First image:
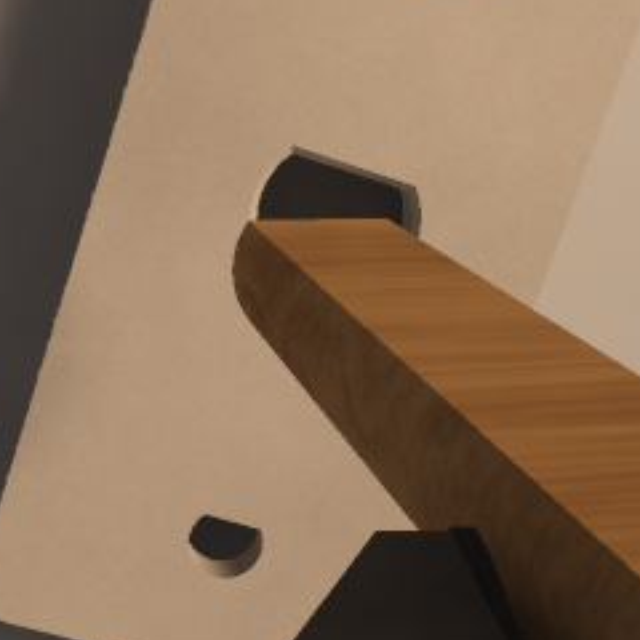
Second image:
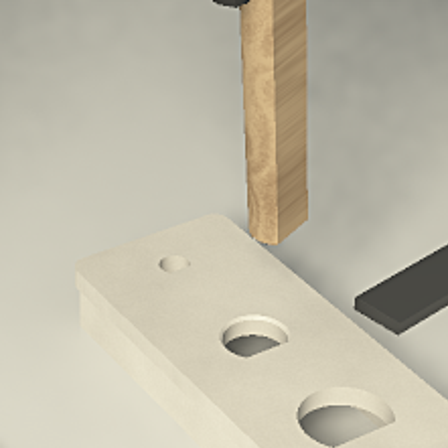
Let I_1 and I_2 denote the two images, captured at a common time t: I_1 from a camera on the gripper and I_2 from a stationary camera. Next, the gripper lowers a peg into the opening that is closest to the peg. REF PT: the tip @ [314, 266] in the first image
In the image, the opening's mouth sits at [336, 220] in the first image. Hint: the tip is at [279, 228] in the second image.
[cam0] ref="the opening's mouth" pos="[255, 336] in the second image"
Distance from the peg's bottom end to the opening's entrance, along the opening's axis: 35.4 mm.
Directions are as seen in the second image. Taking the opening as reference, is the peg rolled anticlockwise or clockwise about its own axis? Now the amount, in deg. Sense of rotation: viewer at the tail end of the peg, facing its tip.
17.8° anticlockwise
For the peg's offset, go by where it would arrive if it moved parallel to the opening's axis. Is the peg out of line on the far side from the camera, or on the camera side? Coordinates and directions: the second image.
On the far side from the camera, 7 mm.
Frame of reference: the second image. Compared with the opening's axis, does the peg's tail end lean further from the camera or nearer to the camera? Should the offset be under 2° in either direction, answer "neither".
Nearer
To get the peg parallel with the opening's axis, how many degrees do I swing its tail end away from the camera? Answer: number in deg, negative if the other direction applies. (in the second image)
3.3
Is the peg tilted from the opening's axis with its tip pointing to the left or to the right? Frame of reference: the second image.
Right
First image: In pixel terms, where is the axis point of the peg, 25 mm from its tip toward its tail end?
[380, 323]
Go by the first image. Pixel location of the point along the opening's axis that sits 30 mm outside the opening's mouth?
[378, 257]
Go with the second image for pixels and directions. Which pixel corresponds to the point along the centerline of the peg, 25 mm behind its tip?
[277, 155]
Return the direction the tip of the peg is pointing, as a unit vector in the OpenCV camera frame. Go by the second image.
[0.10, 0.65, 0.75]
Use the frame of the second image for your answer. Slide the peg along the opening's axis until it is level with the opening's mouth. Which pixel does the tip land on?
[270, 325]
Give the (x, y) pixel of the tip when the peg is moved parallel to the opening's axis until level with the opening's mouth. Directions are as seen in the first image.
[275, 221]
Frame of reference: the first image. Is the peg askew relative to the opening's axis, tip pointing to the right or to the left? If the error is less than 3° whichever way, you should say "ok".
Left
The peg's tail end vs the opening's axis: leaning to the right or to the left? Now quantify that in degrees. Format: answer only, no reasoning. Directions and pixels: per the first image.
5.6° right
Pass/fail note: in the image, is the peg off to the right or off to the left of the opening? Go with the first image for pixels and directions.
Off to the left
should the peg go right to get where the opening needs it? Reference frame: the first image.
yes
